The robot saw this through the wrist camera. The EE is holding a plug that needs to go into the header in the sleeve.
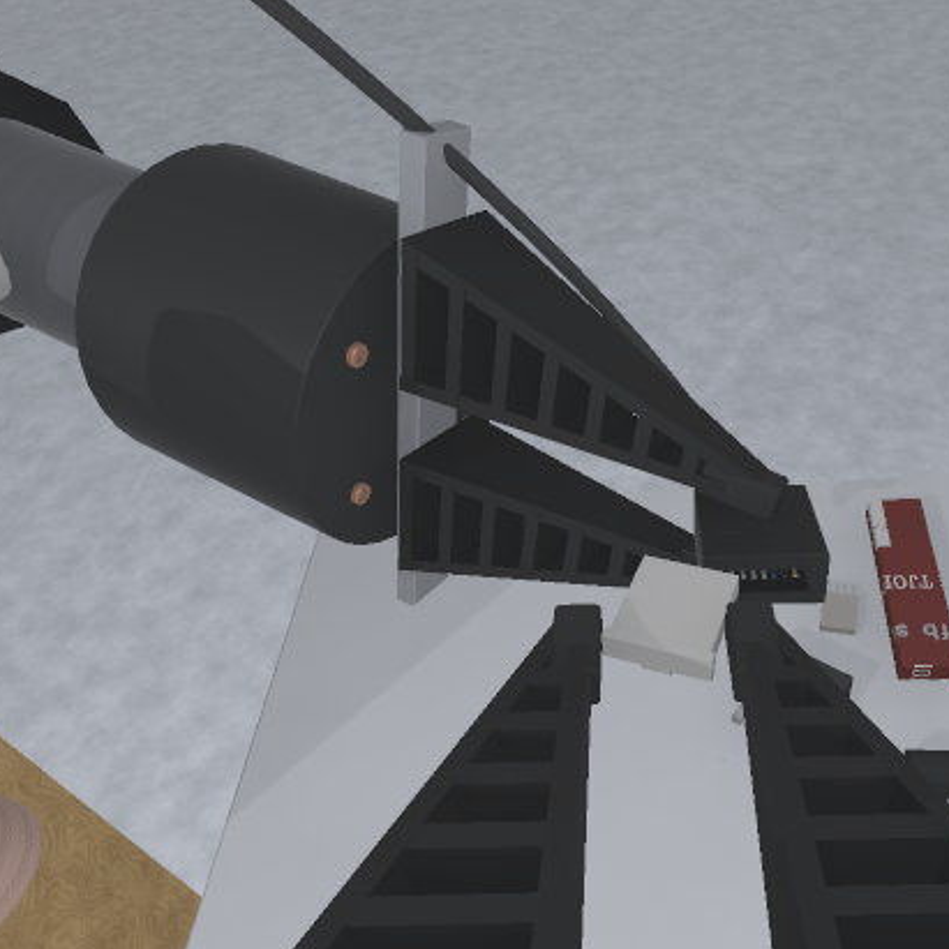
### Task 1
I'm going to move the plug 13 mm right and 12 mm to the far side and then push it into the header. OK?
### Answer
No. Tilt the plug's back end 22° right and 9° to the near side, pivoting on its leading end. Then make that move, and push it straight in.
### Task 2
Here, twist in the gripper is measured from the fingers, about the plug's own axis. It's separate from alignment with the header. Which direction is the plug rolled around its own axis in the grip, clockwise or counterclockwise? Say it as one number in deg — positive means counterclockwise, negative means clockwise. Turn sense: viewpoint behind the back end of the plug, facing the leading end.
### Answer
+2
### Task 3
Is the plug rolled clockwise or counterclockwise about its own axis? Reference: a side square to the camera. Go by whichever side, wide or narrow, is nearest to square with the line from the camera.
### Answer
Counterclockwise
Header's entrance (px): (765, 581)
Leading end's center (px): (691, 573)
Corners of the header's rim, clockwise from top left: (719, 571), (812, 568), (810, 591), (718, 593)
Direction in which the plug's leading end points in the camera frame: [0.32, -0.68, 0.66]
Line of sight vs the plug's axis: 49°
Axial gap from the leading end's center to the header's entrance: 11 mm
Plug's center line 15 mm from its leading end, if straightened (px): (697, 625)
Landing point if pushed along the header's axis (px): (688, 540)
